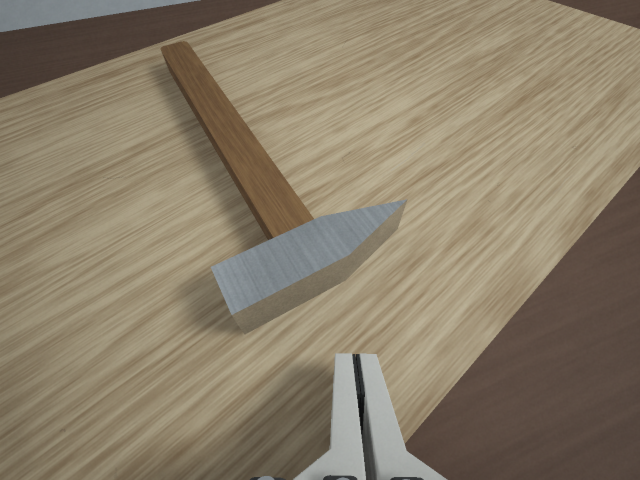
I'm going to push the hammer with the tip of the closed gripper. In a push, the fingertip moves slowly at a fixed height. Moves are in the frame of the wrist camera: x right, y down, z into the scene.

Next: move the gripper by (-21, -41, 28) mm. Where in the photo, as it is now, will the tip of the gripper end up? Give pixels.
(298, 250)

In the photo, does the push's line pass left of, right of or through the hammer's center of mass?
Through it

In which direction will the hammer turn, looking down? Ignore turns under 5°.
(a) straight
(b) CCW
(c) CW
a
